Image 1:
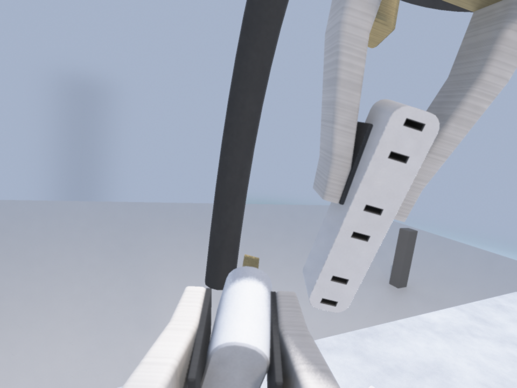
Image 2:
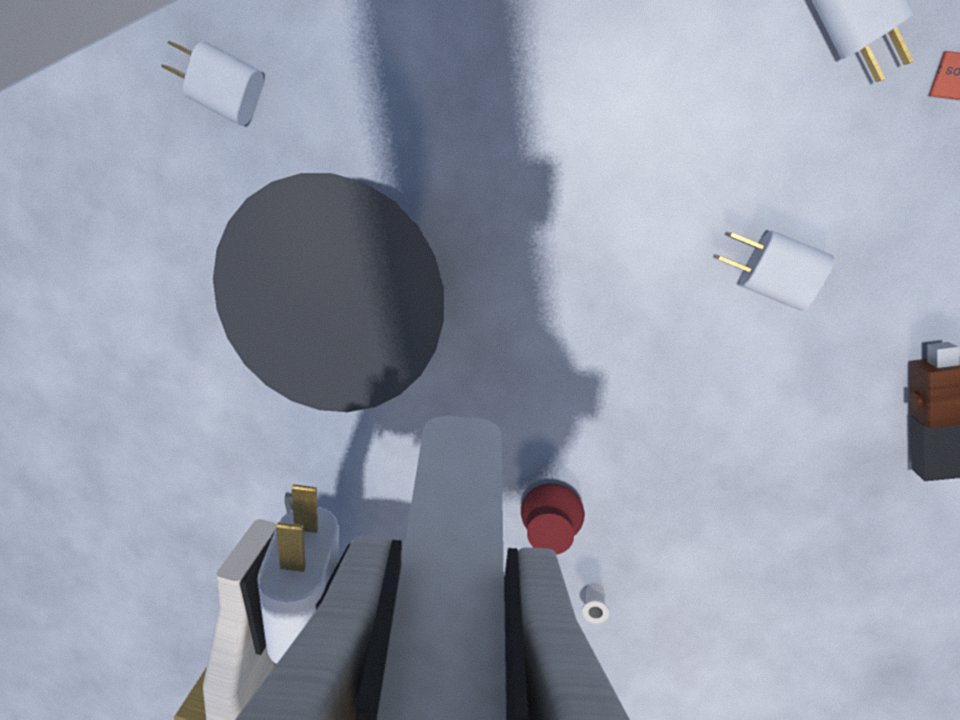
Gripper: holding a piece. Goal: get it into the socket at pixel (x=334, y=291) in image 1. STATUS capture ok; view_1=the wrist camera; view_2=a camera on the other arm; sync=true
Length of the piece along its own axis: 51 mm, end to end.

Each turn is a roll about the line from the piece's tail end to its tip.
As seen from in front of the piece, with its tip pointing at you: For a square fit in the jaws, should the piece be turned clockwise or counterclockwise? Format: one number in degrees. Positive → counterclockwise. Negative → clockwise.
-12

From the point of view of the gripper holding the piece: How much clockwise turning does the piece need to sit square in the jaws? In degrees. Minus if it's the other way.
-12
